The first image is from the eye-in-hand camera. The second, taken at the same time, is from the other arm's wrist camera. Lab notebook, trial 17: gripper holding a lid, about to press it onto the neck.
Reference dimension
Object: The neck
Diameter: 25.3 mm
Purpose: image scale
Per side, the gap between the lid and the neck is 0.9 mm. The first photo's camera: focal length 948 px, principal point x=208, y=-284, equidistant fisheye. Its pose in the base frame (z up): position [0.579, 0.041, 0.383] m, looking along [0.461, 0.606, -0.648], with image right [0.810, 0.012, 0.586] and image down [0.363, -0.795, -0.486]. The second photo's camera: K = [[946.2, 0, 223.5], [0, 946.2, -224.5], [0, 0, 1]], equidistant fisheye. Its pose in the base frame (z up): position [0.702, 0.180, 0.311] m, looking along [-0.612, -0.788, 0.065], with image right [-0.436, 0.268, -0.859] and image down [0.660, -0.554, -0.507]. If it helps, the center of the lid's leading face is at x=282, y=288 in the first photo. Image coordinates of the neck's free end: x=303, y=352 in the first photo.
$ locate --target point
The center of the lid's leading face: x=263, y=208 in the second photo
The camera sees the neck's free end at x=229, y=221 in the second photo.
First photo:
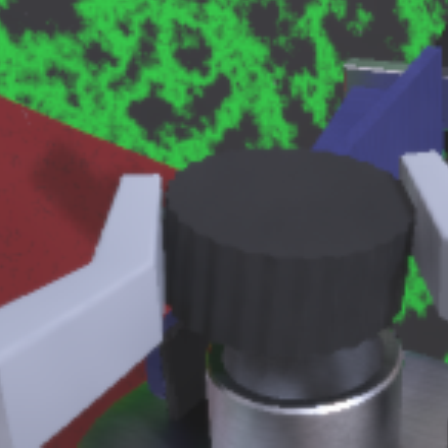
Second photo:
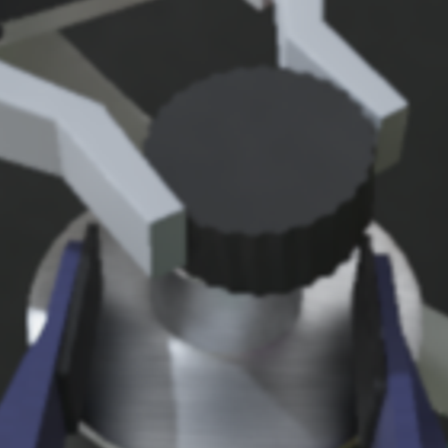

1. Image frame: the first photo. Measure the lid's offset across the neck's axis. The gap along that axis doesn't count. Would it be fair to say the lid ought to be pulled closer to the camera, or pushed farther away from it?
pulled
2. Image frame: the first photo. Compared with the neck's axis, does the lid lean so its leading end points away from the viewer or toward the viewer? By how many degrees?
0°
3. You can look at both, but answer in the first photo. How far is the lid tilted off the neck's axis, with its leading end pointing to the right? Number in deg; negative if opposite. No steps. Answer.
-6
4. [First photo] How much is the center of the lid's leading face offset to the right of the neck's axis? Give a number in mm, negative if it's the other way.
-2.5
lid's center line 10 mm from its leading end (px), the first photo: x=288, y=225
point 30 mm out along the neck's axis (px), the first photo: x=298, y=154
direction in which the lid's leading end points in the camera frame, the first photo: [-0.06, 1.00, -0.03]
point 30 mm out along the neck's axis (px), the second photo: x=234, y=75
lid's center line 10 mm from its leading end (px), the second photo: x=259, y=164
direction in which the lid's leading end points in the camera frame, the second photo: [0.08, 0.90, 0.42]
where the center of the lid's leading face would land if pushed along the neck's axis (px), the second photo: x=261, y=239
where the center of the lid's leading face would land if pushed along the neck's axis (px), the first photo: x=283, y=330
